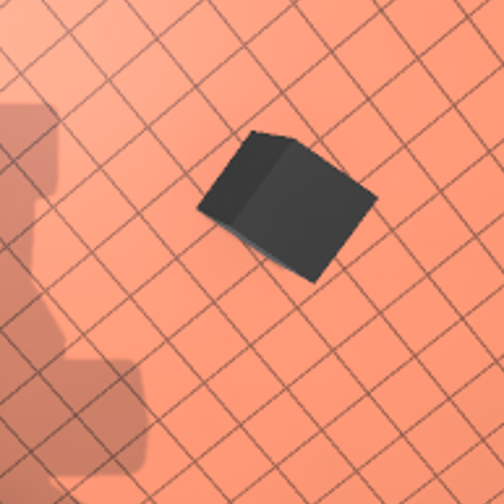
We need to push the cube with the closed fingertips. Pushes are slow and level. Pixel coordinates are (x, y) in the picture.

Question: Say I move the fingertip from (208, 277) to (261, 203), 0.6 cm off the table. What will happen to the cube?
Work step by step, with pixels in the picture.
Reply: In the picture, it goes mostly up.
The center of mass is at (281, 203). Projected to the push's height, it's at (266, 198).
The push's line passes through the center of mass.
Pushing up, through the center of mass, slides it with almost no turn.
Answer: It slides along with almost no turn.
